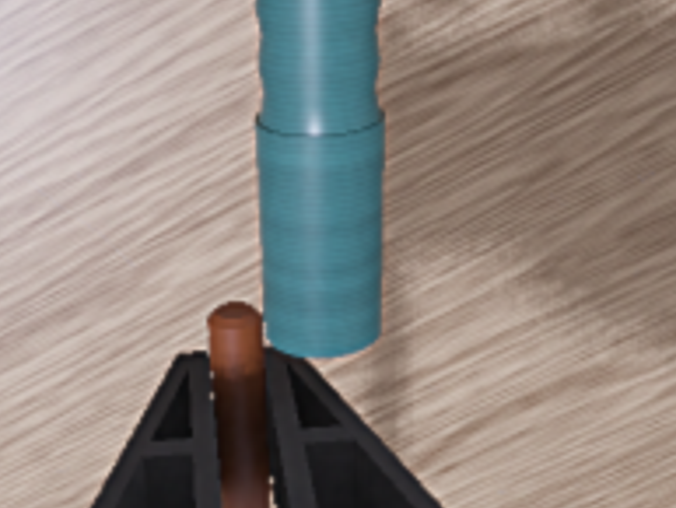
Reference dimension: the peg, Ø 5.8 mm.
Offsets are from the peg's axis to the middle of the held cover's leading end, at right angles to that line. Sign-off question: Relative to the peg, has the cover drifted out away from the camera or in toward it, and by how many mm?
In toward the camera, 7.2 mm

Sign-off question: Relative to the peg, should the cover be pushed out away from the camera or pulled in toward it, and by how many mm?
Out away from the camera, 7.2 mm

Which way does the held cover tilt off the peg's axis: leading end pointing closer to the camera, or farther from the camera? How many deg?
0 deg

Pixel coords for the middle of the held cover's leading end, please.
(322, 332)

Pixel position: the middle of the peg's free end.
(234, 310)

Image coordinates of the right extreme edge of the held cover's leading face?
(381, 329)

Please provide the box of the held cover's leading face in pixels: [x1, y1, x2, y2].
[264, 306, 381, 360]

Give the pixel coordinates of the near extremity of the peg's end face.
(233, 318)

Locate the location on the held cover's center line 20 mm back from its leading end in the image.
(319, 131)

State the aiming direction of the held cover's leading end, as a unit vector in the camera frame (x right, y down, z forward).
[0.06, 0.85, 0.52]

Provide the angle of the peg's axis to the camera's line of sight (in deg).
64

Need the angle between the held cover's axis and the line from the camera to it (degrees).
62

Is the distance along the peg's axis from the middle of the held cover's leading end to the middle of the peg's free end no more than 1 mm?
Yes

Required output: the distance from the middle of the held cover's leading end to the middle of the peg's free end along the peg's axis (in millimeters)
0.7

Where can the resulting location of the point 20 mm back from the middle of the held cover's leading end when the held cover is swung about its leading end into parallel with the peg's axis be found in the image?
(319, 131)
